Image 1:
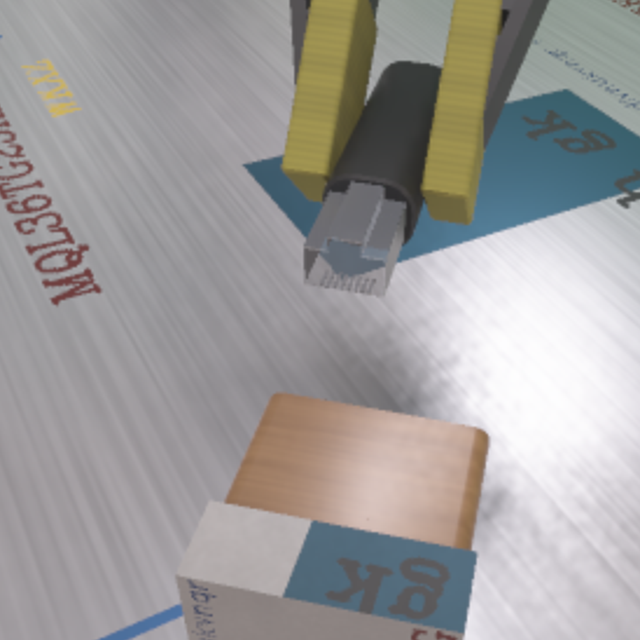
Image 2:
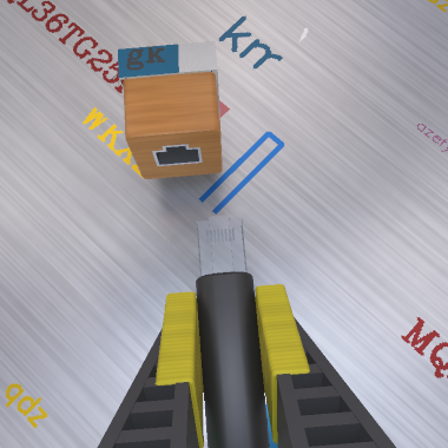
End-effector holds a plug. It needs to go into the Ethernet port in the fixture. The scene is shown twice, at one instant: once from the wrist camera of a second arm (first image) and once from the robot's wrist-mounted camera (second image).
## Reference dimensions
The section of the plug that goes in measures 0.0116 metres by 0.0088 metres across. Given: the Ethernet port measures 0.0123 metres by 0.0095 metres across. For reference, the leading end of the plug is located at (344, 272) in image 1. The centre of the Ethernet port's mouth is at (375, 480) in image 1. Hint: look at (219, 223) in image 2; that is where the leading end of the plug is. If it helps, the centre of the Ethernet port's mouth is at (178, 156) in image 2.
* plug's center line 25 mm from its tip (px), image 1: (381, 181)
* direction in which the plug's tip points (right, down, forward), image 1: [-0.19, 0.66, -0.73]
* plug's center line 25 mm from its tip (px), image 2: (227, 317)
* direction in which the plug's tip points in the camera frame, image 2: [-0.08, -0.97, 0.21]
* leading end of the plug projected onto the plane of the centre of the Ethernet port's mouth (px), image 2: (211, 133)
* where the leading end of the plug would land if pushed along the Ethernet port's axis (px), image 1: (290, 401)

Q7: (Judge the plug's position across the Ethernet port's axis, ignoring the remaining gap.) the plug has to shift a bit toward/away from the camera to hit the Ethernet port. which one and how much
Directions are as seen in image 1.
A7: away, 8.4 mm

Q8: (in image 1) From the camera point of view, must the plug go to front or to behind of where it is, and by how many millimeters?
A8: To behind, 8.4 mm

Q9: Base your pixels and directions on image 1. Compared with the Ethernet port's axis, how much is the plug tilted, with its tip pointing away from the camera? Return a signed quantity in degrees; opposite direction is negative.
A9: 0.2

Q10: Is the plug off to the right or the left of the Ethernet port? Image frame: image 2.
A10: It's off to the right.
